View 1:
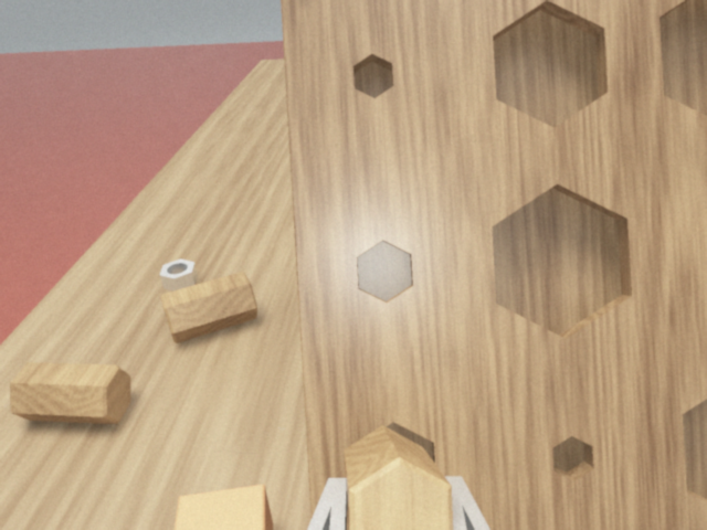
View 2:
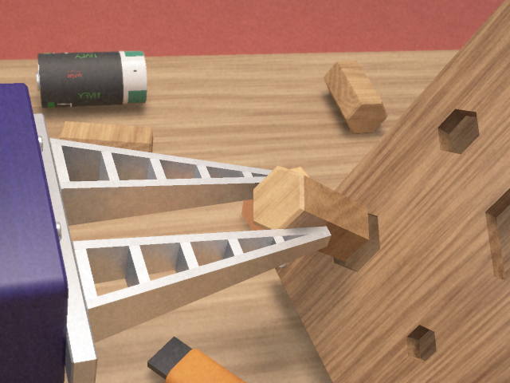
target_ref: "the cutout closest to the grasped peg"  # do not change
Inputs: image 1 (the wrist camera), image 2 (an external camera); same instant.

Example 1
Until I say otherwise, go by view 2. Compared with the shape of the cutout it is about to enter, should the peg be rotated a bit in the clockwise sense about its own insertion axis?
No
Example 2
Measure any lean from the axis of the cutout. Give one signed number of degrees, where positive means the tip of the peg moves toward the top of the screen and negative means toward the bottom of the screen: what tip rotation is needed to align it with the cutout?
2
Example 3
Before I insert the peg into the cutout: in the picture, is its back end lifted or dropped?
Lifted
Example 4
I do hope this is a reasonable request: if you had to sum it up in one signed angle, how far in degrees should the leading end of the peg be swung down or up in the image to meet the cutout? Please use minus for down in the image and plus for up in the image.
+2°
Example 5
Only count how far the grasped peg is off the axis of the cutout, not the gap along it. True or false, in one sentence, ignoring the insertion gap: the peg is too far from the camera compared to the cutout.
True, it is too far from the camera.
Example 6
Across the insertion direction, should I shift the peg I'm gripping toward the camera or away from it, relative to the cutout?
I should shift it toward the camera.
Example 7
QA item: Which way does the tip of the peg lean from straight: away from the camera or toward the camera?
The tip leans 7° away from the camera.
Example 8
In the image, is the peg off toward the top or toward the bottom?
Top
